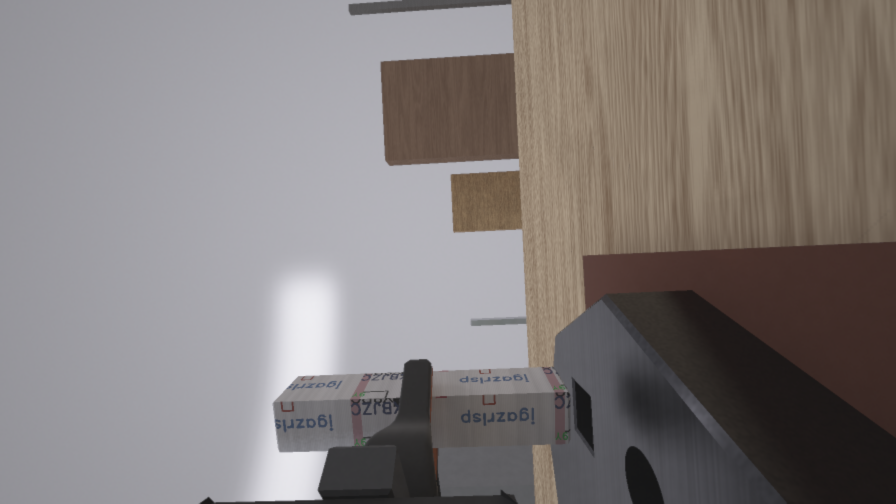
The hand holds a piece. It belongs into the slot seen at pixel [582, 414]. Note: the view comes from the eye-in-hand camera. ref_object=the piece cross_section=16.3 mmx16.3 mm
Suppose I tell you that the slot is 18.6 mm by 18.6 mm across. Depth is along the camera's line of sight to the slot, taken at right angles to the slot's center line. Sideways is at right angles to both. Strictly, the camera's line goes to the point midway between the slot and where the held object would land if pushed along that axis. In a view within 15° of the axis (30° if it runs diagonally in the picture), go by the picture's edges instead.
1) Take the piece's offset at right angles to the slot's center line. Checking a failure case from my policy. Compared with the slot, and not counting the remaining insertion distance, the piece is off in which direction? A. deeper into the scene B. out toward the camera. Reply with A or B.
B
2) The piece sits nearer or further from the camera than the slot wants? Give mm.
Nearer, 18.8 mm.
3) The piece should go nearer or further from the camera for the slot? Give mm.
Further, 18.8 mm.
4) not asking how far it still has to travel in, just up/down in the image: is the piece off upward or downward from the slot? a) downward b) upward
b
